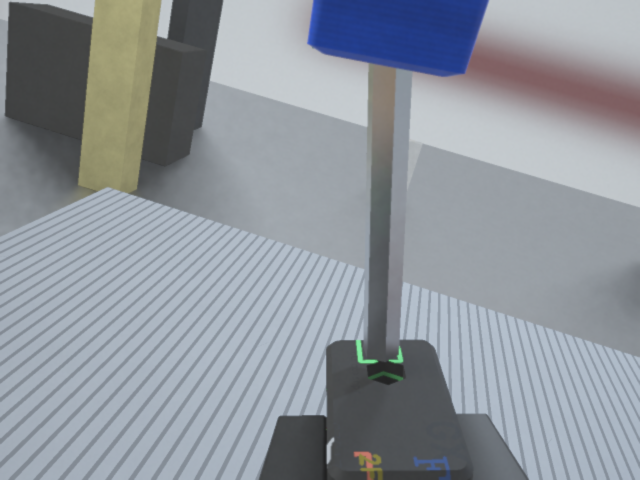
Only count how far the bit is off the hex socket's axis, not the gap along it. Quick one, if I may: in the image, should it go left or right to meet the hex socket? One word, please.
right

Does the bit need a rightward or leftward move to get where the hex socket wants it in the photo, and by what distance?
Rightward, 0.8 mm

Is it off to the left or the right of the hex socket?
left

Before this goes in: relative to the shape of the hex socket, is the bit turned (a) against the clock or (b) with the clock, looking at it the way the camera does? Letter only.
a

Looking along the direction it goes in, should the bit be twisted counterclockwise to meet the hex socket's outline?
No.

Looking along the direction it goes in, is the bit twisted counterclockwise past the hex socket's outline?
Yes.

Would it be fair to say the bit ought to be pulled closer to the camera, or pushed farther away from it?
pulled

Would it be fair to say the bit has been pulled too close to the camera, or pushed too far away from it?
pushed
